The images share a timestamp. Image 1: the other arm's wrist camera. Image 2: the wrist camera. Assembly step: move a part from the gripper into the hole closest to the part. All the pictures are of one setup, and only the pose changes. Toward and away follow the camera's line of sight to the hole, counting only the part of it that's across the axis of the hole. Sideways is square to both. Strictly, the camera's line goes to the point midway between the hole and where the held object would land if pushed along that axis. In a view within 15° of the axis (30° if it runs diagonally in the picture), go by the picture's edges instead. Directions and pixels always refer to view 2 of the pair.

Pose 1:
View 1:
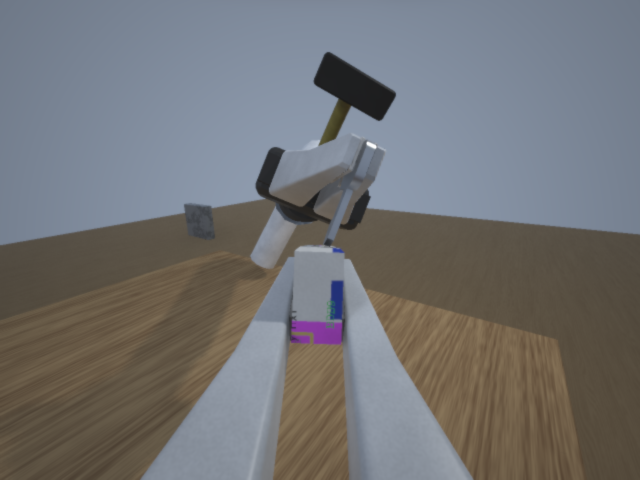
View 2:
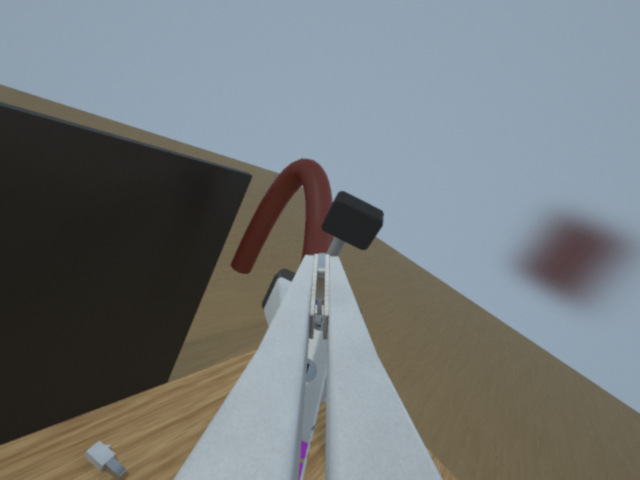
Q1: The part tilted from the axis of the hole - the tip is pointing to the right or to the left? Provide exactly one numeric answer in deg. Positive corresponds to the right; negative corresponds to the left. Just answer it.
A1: 19.1
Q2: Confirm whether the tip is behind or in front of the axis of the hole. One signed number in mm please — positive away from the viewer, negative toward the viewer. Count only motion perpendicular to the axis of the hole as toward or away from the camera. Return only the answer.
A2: -1.9
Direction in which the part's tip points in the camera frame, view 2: [-0.03, 0.85, 0.52]

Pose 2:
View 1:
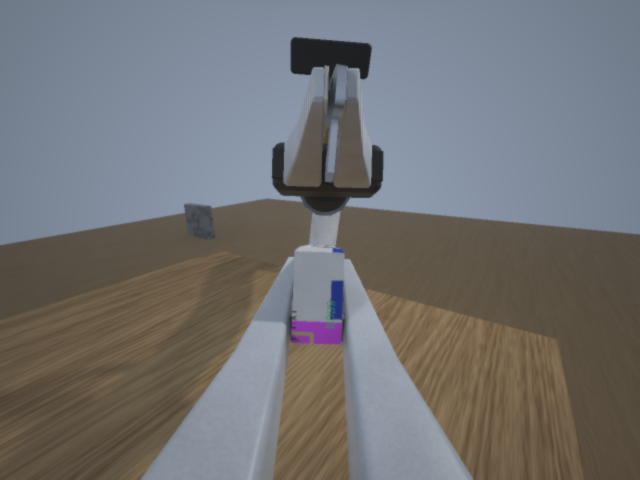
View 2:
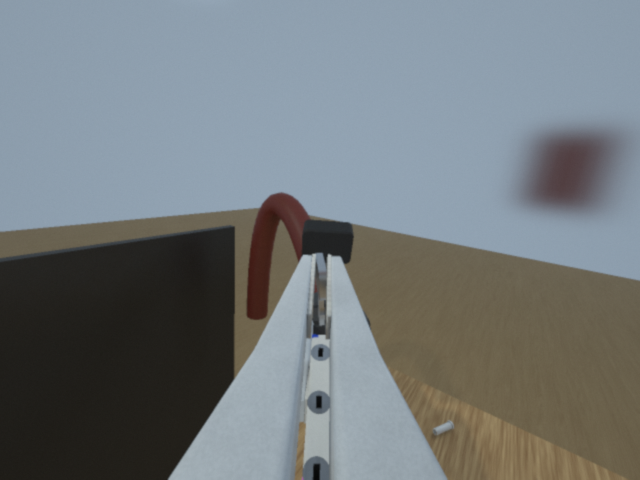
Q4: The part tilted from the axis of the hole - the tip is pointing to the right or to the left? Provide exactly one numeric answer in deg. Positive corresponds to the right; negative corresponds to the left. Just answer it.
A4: 2.6
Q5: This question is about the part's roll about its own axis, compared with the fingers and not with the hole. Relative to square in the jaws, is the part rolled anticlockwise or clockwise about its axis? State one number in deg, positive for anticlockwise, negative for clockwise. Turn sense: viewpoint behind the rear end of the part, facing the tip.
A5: 9.5
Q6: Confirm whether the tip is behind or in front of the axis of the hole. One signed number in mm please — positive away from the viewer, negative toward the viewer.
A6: -1.3
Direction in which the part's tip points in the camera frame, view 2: [0.02, 0.86, 0.52]

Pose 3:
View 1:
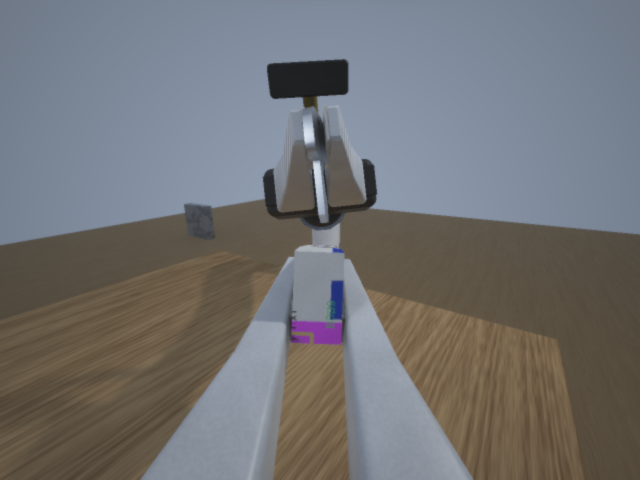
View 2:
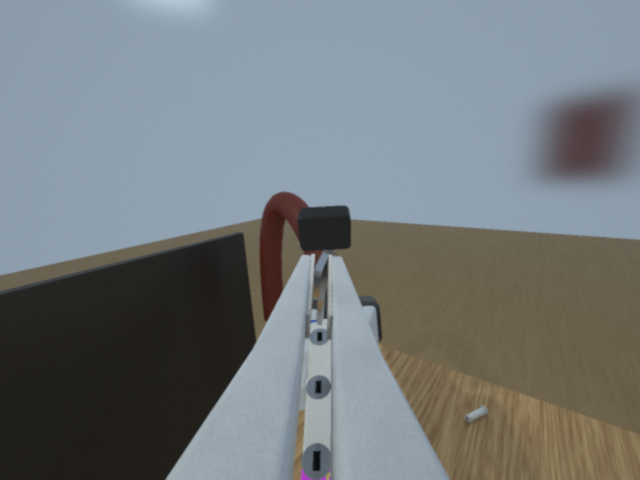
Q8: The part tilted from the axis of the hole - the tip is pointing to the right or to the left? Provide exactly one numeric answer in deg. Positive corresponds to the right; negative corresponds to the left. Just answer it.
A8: -8.0
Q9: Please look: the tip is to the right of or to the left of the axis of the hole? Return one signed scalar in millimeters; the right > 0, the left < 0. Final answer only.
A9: 1.1
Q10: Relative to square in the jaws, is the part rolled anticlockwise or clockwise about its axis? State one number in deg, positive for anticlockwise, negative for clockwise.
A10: -14.4
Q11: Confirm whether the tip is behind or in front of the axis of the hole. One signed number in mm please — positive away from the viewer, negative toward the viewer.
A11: 0.6
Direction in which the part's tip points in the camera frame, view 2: [-0.03, 0.85, 0.52]

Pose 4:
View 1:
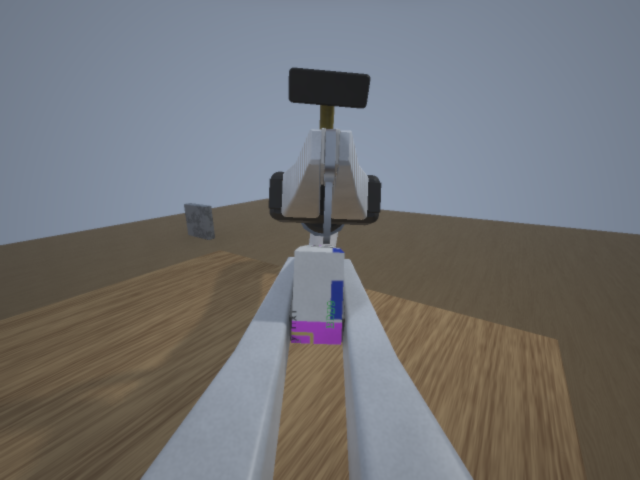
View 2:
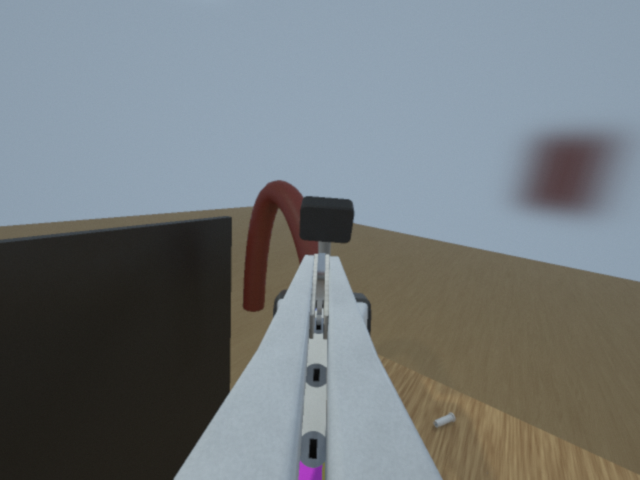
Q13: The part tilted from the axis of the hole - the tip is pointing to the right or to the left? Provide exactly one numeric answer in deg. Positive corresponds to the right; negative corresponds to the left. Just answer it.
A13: 0.0
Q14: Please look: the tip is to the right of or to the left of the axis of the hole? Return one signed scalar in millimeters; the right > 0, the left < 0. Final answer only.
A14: 0.0
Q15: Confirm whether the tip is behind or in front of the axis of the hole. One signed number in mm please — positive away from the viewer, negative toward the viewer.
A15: 0.0
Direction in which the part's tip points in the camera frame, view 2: [-0.03, 0.85, 0.52]

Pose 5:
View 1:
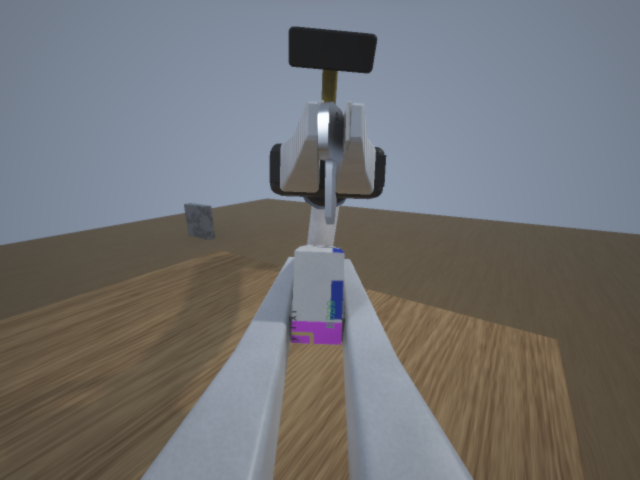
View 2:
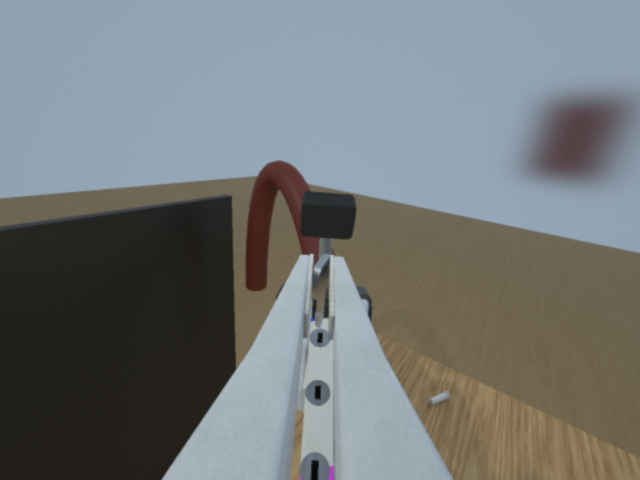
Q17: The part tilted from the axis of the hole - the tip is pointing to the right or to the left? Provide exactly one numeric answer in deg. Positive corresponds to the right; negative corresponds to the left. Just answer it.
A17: -1.3
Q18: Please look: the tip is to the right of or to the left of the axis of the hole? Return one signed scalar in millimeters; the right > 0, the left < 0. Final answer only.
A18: -1.3
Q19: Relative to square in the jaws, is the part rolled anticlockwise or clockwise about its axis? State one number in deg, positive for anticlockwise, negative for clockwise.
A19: -20.5
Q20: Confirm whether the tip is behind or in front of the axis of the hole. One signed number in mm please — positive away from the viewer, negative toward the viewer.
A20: 1.0
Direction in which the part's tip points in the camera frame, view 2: [-0.06, 0.88, 0.47]

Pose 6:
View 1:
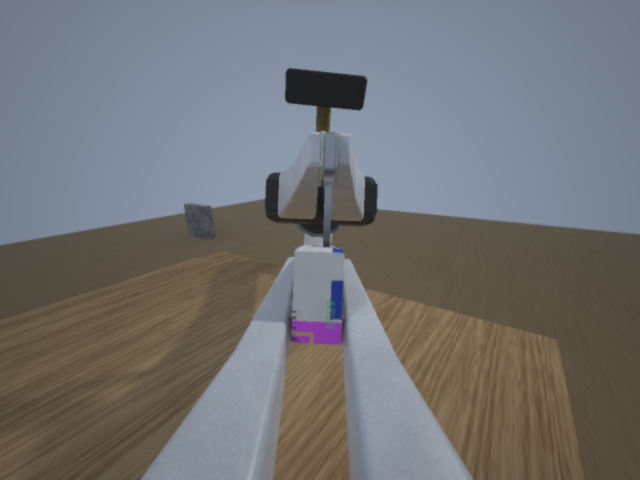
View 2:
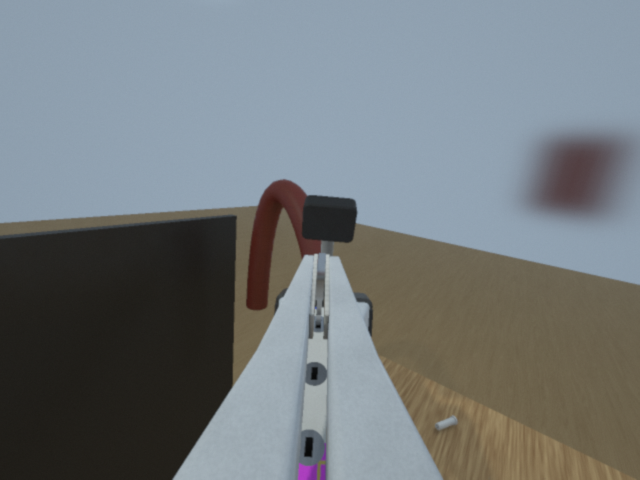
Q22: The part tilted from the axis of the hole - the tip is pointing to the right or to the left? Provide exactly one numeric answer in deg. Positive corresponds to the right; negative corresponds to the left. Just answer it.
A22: -0.4
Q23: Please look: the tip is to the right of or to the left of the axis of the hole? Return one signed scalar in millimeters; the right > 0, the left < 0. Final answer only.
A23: 0.0
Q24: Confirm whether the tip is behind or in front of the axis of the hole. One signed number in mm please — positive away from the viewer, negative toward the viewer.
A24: 0.0
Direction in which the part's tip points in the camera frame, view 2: [-0.04, 0.85, 0.52]
